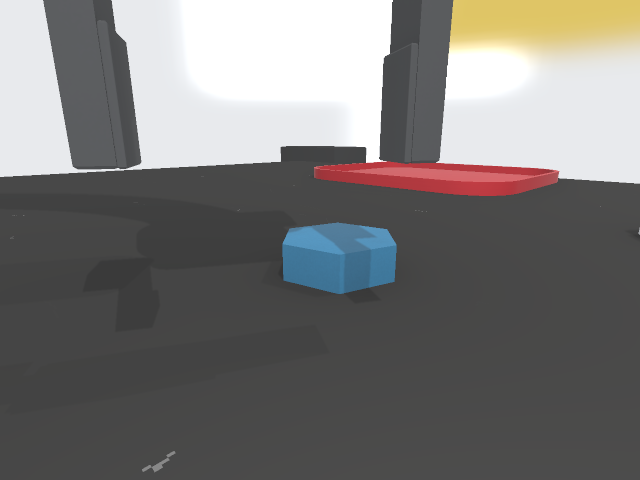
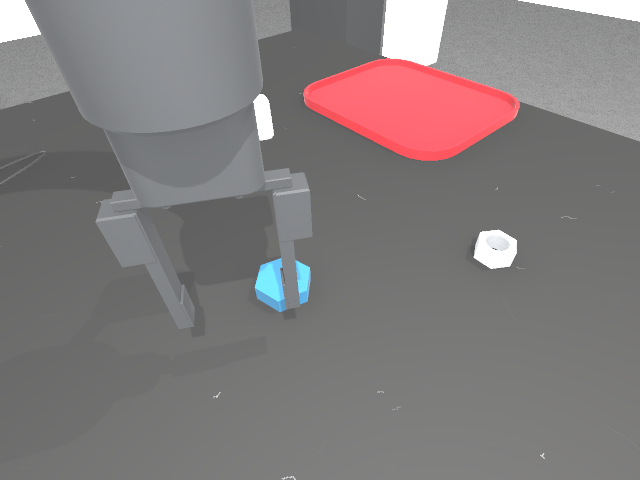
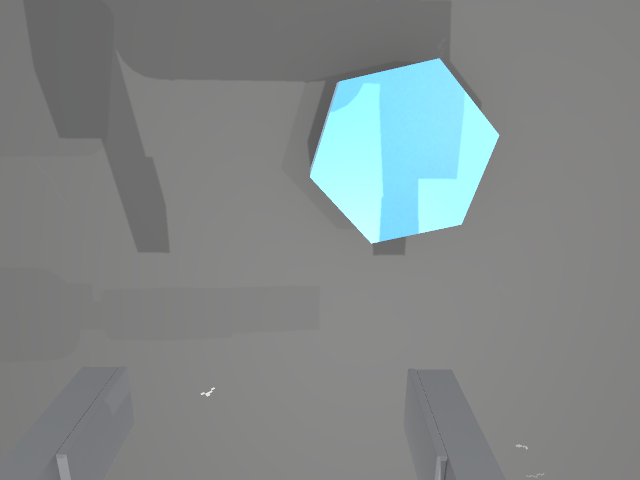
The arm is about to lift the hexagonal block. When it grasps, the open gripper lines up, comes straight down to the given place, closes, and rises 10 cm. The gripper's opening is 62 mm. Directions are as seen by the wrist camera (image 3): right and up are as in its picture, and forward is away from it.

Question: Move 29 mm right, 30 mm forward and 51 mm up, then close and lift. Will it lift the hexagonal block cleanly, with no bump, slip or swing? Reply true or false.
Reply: true

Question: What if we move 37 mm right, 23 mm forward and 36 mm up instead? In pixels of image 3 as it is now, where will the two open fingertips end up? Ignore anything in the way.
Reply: (300, 237) and (524, 239)

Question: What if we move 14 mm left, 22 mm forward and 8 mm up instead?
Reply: (113, 338) and (340, 340)

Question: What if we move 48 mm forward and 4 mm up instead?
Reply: (190, 333) and (378, 334)

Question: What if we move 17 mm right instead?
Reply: (207, 394) and (480, 396)

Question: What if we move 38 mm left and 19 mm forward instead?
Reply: (18, 371) and (251, 373)

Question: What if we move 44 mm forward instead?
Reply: (187, 349) and (379, 351)

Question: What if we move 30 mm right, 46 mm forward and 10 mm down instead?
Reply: (282, 377) and (472, 378)

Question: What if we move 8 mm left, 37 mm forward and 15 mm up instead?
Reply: (155, 304) and (357, 305)
